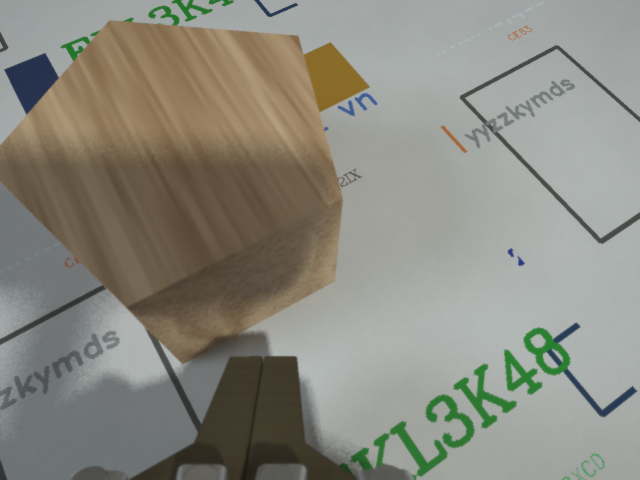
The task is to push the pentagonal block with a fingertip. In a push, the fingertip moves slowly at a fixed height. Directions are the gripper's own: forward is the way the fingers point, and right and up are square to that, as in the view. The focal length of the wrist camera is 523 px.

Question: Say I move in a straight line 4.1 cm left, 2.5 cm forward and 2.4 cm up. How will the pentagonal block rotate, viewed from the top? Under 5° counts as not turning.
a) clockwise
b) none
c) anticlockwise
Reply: a

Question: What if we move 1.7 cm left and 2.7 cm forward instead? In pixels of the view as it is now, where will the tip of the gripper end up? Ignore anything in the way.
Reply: (207, 338)

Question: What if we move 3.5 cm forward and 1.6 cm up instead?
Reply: (274, 269)

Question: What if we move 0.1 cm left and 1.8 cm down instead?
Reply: (263, 475)
